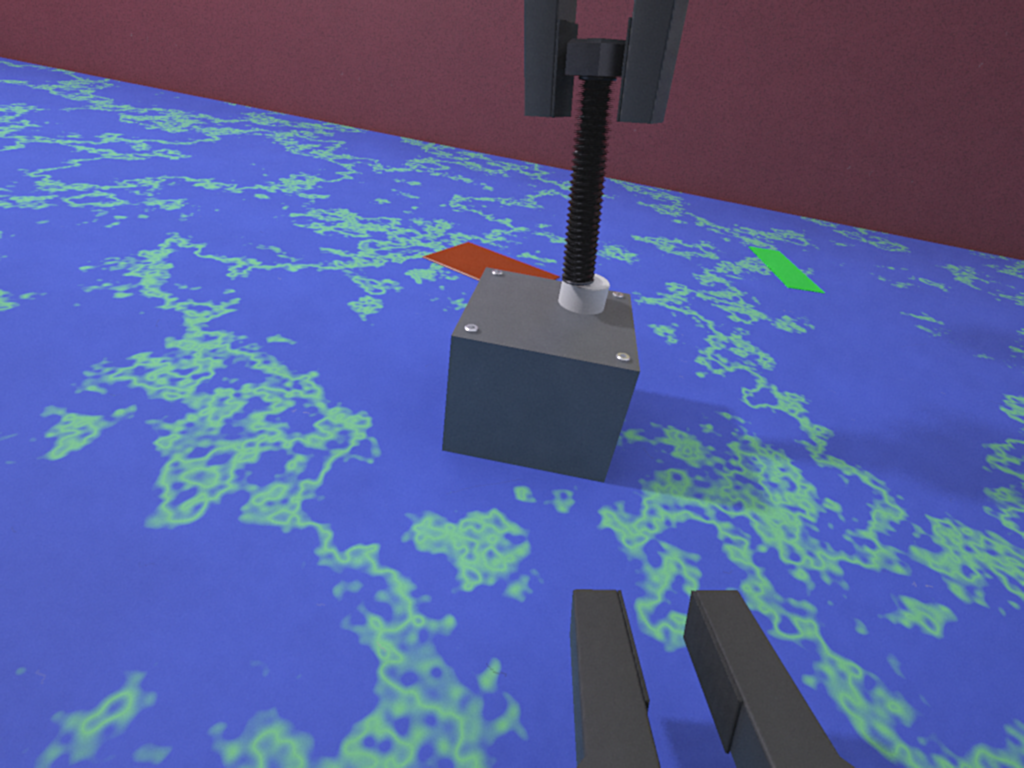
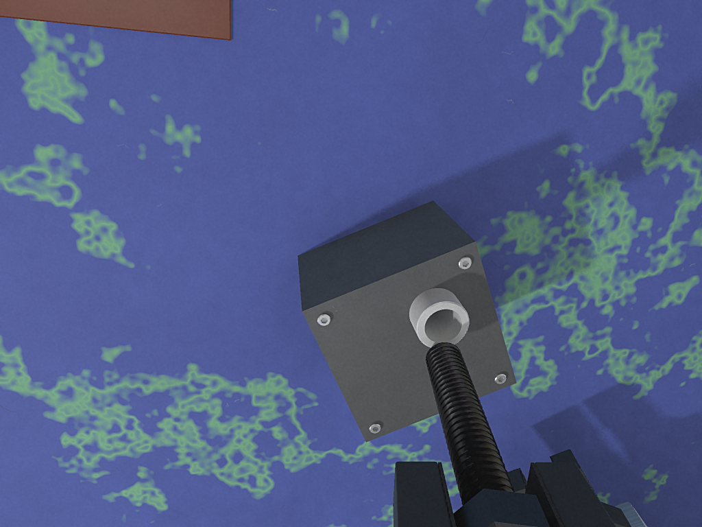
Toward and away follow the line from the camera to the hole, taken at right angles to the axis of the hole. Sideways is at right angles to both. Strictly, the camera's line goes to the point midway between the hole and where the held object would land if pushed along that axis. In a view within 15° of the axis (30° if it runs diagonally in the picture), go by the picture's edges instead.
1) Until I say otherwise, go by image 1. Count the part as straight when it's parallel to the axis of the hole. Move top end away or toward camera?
toward
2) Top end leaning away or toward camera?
away
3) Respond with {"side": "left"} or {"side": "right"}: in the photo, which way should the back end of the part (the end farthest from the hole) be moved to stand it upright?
{"side": "right"}
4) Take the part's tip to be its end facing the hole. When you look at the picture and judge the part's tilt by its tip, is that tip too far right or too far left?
The tip is too far right.
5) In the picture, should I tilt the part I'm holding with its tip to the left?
Yes
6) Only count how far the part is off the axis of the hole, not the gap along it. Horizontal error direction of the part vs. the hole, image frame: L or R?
L
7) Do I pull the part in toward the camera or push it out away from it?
Push it out away from the camera, 9 mm.
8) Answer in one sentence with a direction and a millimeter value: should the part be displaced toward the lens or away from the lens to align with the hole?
It should be displaced 9 mm away from the lens.
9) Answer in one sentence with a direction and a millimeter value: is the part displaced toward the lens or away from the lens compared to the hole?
It is displaced 9 mm toward the lens.
